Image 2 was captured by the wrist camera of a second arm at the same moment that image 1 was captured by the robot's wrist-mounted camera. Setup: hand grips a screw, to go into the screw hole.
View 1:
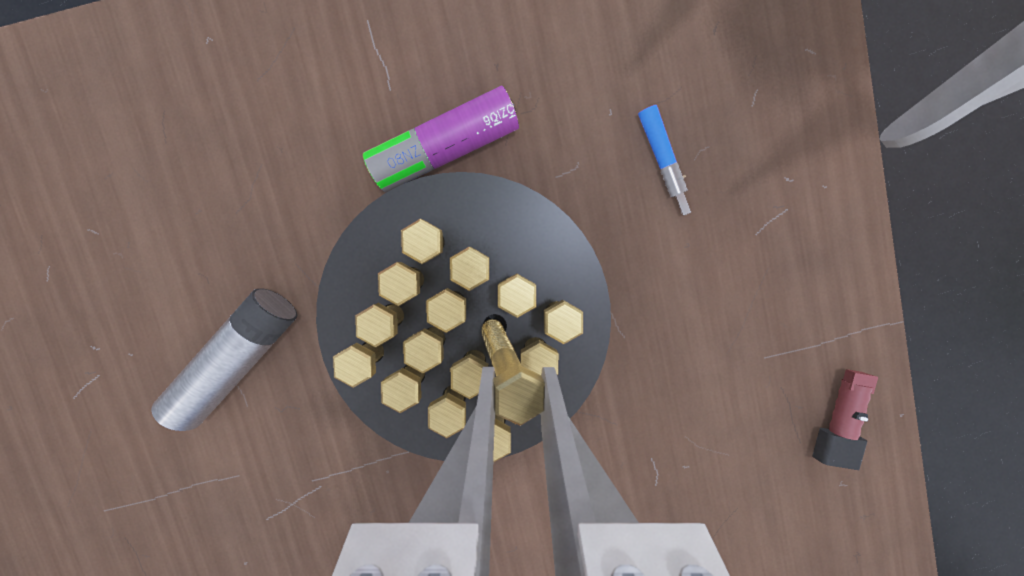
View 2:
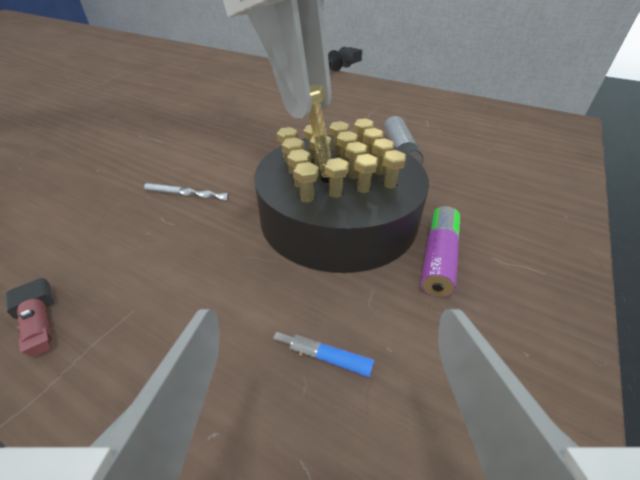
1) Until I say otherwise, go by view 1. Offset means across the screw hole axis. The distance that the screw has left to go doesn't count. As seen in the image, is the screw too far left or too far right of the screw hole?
Too far left

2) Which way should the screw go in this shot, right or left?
It should go right.

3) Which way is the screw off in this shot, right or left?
It's off to the left.

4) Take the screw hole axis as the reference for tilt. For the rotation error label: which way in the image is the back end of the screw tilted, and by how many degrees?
Right, 10°

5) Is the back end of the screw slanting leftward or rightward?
It slants rightward.

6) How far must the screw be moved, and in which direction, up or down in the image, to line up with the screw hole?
0.6 mm up

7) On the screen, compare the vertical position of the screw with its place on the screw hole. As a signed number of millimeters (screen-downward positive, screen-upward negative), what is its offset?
+0.6 mm

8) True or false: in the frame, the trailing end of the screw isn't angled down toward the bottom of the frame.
False
